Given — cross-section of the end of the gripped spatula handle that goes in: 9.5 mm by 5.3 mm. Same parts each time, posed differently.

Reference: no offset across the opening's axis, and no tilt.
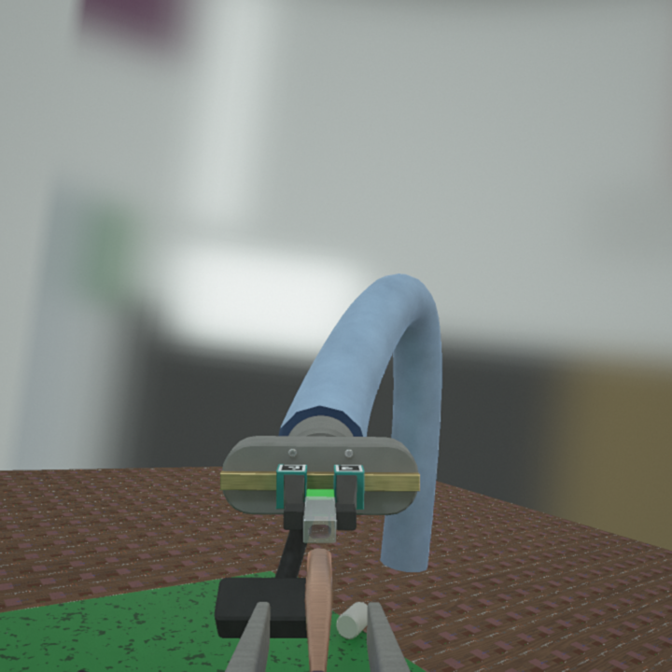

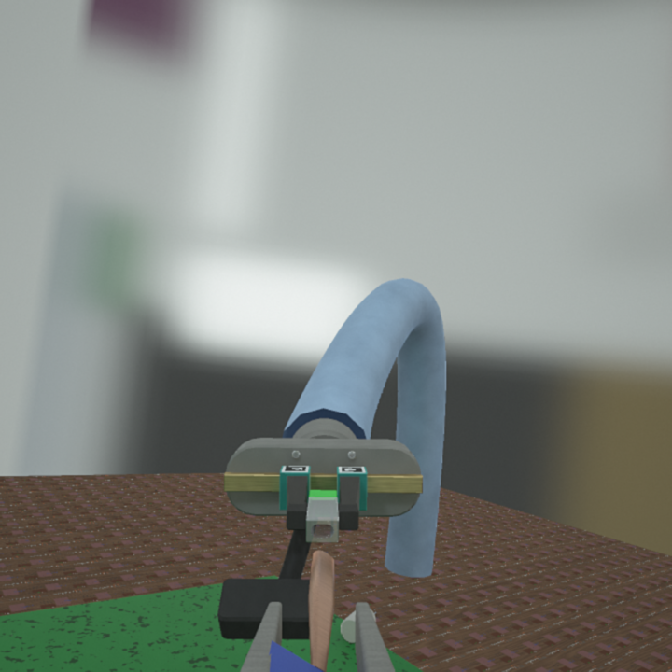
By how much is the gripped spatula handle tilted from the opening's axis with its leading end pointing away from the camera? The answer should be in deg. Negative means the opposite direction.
0.7
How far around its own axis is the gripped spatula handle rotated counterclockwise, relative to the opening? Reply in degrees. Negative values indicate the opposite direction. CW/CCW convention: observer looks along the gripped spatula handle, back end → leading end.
-30.4
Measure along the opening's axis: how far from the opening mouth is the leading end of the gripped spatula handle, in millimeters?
25.9 mm

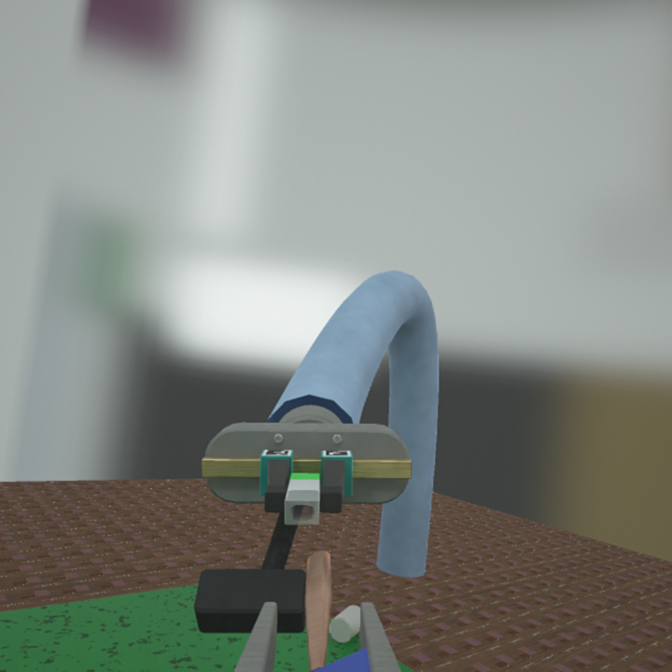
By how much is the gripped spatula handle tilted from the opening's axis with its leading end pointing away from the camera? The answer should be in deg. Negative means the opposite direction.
0.0
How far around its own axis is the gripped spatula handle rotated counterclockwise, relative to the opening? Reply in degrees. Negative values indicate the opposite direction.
23.8
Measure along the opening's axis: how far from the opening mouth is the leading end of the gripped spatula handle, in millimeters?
9.1 mm

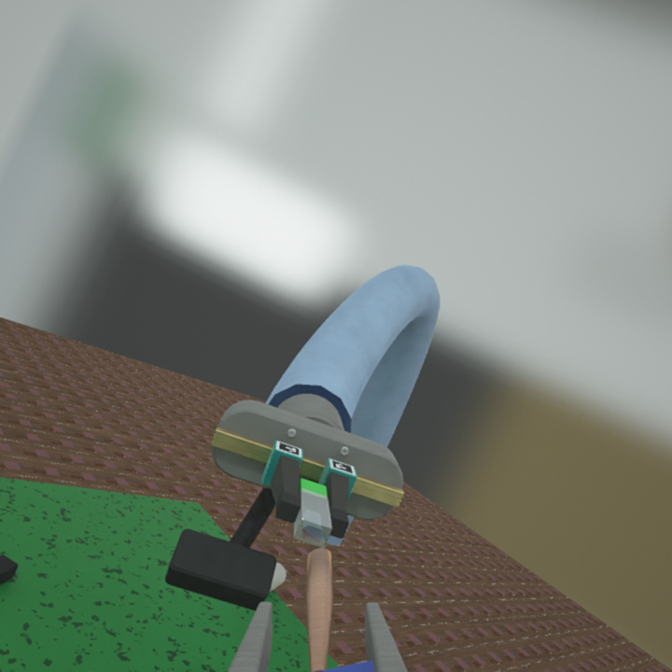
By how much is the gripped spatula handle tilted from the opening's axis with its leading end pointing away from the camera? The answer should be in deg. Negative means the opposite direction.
6.5
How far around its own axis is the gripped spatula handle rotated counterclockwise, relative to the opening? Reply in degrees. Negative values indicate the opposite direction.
31.5
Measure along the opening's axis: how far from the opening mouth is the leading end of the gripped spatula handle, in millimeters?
24.9 mm

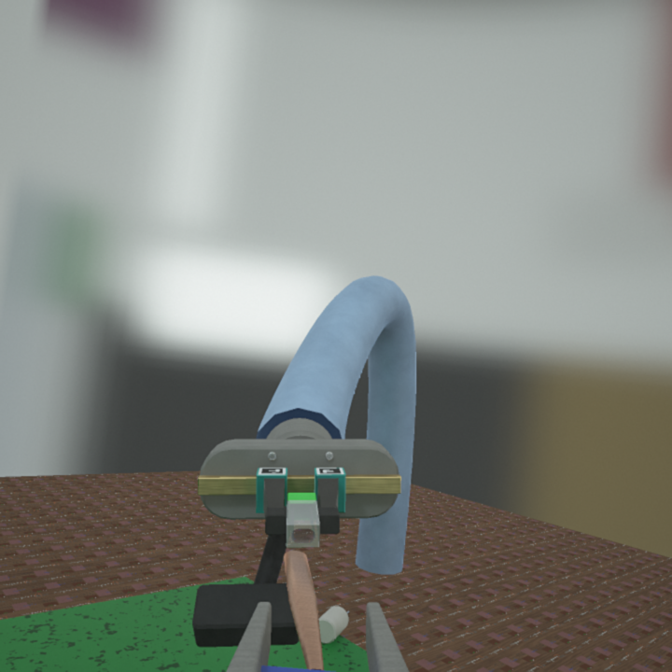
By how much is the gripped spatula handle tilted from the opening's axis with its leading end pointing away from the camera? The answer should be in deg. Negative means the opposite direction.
0.3
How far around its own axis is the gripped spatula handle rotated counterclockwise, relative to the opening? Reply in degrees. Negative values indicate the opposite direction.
-8.7
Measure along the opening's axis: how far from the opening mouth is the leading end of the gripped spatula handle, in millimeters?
19.7 mm

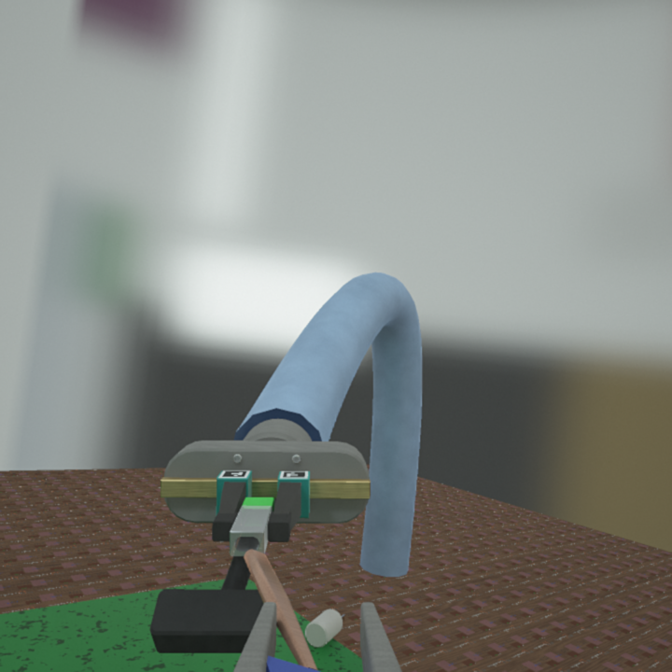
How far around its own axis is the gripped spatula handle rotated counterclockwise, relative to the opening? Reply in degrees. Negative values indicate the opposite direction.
-25.3
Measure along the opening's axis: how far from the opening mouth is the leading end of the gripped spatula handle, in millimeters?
12.1 mm

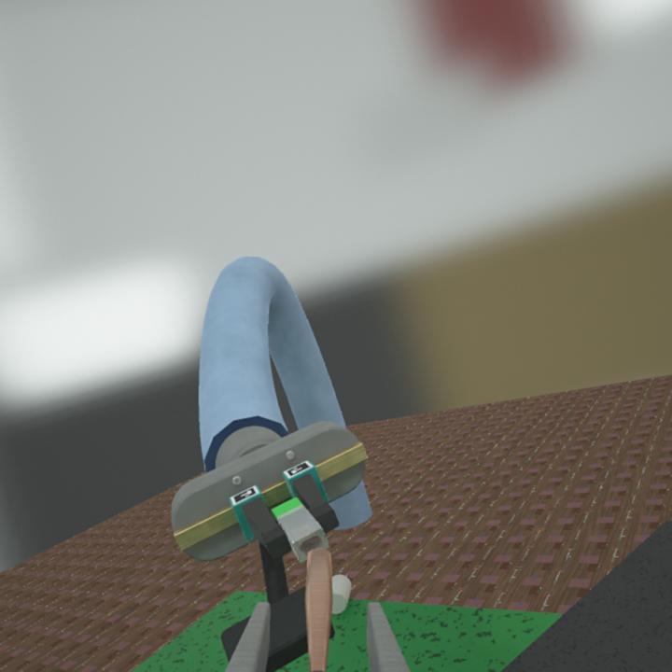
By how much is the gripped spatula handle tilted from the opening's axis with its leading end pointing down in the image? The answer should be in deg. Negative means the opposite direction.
-0.6
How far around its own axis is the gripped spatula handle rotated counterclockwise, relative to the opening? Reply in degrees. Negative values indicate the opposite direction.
-22.8
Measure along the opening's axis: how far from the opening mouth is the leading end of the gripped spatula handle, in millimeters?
19.1 mm

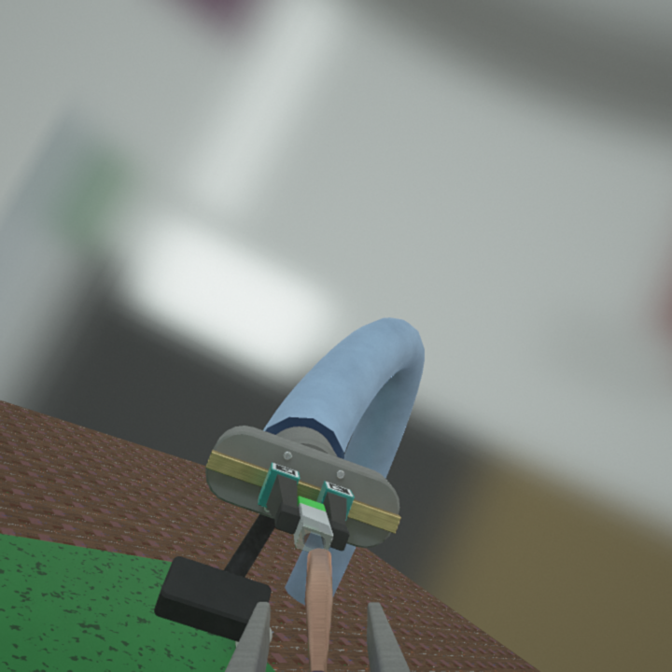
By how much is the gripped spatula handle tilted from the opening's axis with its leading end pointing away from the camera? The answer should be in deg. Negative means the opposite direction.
-0.5
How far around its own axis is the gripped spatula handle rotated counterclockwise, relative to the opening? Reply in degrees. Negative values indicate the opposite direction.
19.9
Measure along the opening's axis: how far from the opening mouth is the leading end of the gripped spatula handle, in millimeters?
20.4 mm
